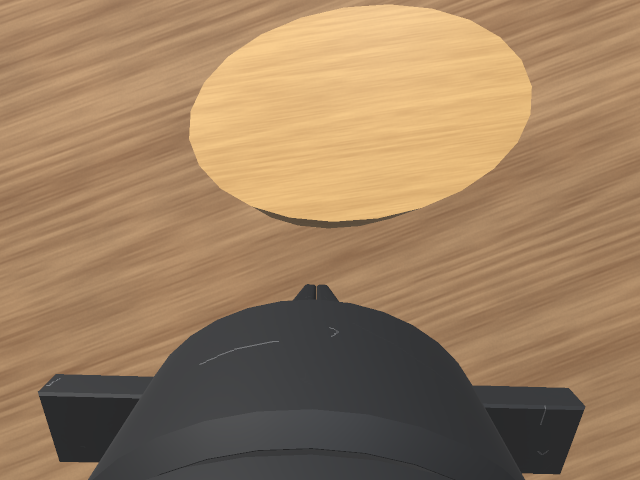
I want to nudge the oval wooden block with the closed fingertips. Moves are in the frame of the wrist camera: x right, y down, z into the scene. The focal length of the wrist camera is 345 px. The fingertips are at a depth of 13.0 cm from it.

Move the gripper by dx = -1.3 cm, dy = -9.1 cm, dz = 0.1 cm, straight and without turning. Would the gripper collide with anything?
Yes
